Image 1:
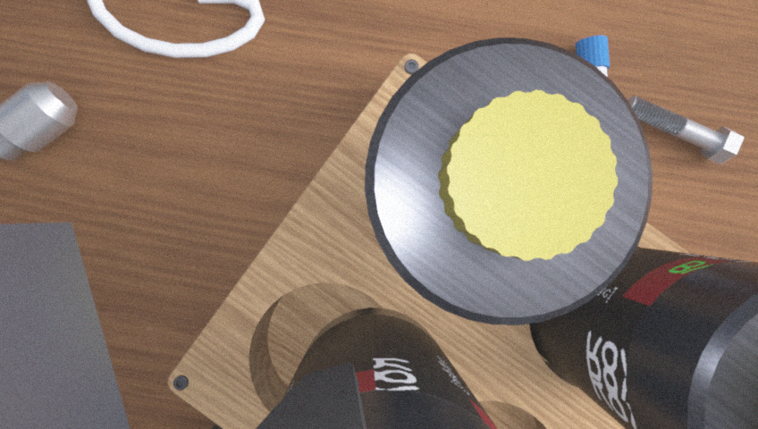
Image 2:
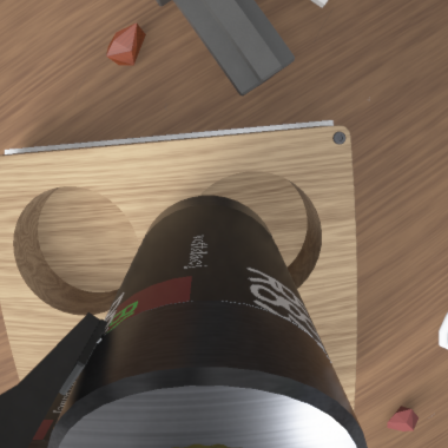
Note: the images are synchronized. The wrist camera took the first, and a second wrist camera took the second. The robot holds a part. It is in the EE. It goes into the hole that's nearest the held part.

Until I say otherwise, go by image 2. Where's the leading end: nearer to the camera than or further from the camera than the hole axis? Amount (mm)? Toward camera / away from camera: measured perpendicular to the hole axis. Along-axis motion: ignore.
Further, 4.0 mm
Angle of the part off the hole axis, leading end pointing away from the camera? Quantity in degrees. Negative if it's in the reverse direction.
-3.6
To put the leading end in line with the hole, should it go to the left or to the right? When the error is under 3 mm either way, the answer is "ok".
Right
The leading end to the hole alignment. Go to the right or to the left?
Right
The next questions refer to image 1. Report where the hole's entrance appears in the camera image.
x=325, y=359
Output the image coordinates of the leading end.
x=373, y=380
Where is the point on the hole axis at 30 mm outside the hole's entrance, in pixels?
x=315, y=388
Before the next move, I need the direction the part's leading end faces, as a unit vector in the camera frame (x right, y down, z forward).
[-0.04, 0.05, 1.00]
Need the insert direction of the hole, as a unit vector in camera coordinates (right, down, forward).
[0.00, 0.00, 1.00]
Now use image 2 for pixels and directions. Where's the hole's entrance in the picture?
x=252, y=241
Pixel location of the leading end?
x=208, y=259
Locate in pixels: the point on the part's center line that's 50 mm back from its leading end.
x=208, y=314
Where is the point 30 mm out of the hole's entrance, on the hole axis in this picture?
x=260, y=262
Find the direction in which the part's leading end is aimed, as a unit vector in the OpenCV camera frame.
[-0.01, -0.06, 1.00]
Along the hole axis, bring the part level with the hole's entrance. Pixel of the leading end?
x=208, y=257
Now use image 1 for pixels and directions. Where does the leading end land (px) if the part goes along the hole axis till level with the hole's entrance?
x=373, y=378
